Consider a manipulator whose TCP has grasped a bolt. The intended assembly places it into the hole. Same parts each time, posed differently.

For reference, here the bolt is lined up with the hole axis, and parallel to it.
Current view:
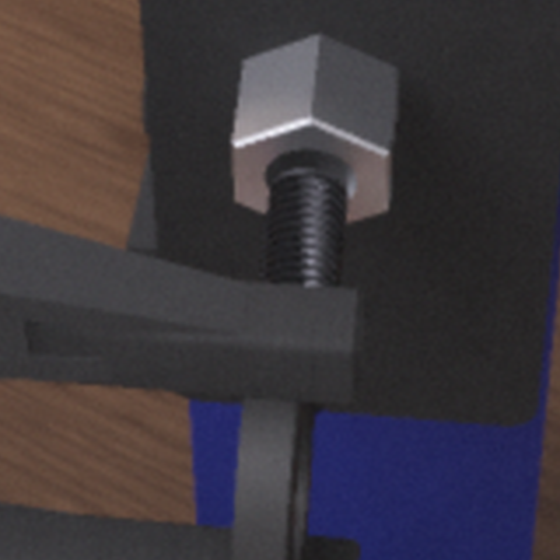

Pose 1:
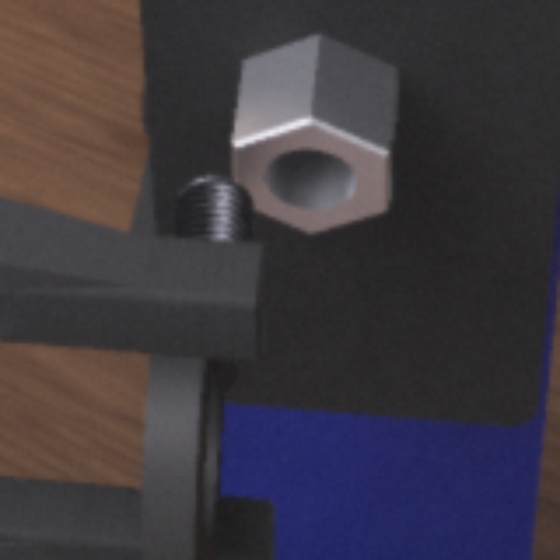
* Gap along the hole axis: 2.8 mm

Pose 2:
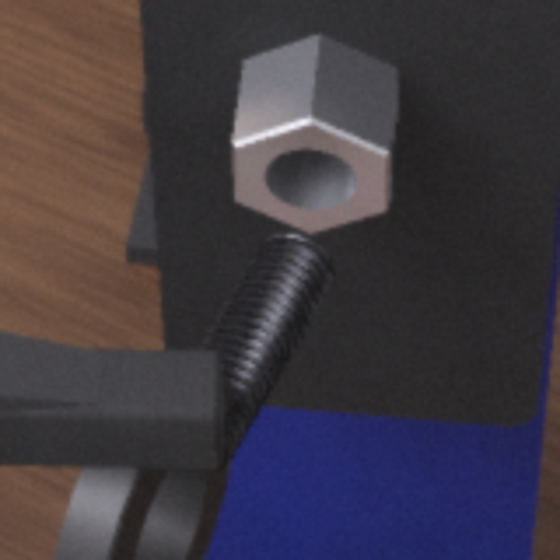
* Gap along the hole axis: 10.4 mm

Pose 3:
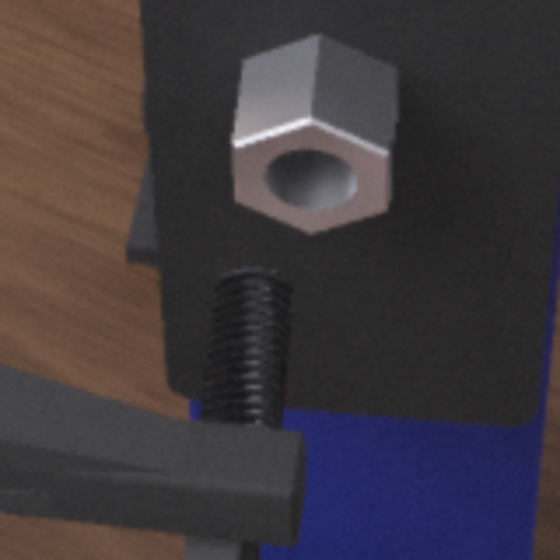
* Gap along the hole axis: 12.0 mm

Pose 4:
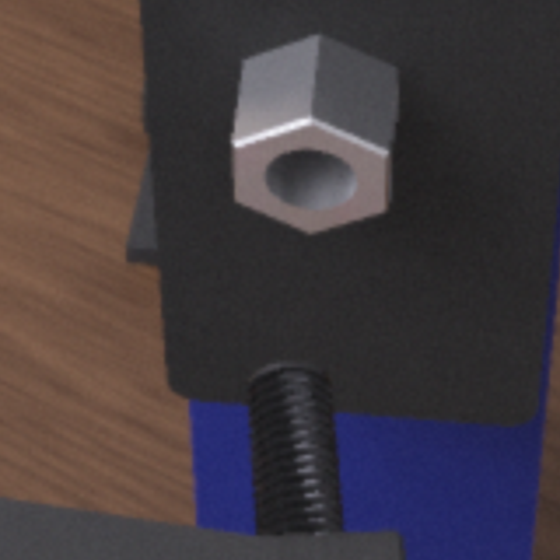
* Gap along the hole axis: 26.5 mm

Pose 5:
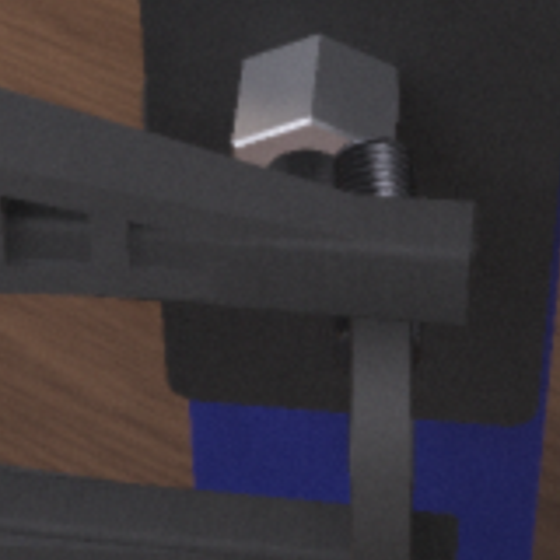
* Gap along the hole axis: 3.9 mm

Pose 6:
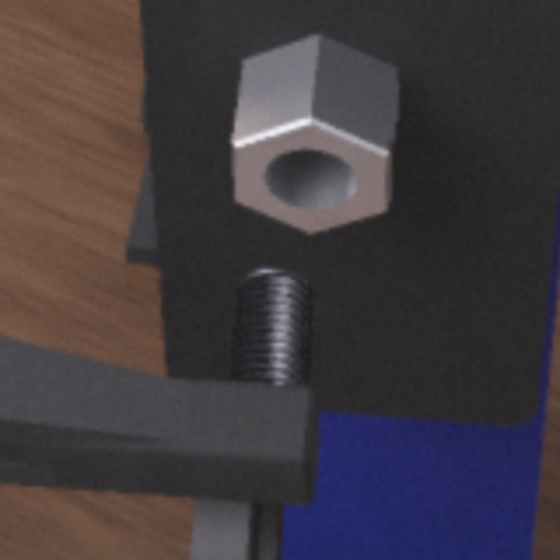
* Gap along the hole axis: 15.1 mm

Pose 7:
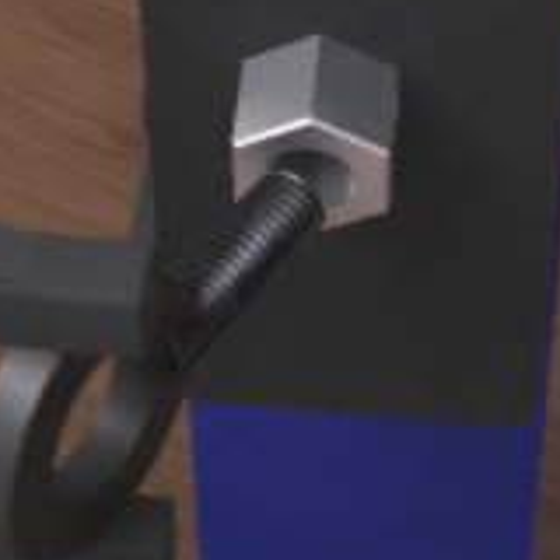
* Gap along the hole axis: 2.9 mm
